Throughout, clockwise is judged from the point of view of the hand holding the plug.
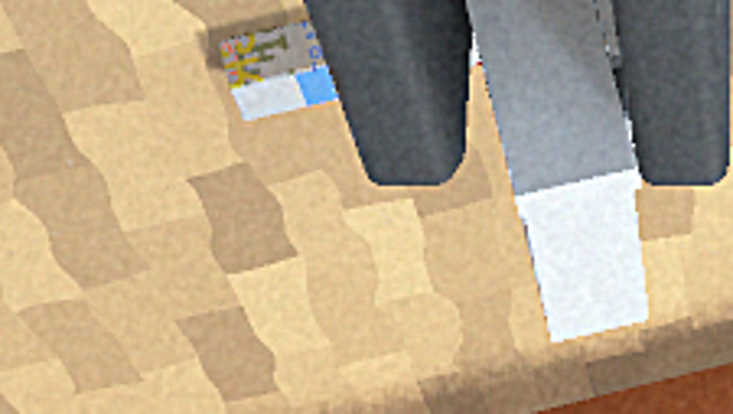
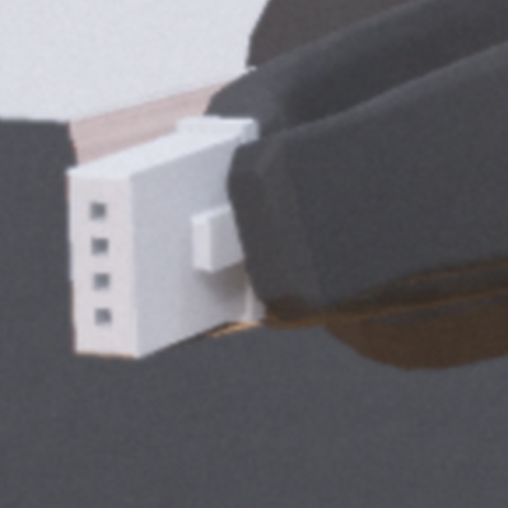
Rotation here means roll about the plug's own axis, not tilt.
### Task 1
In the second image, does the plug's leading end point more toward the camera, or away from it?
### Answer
Toward
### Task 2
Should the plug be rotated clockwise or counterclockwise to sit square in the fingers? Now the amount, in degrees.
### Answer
15° clockwise
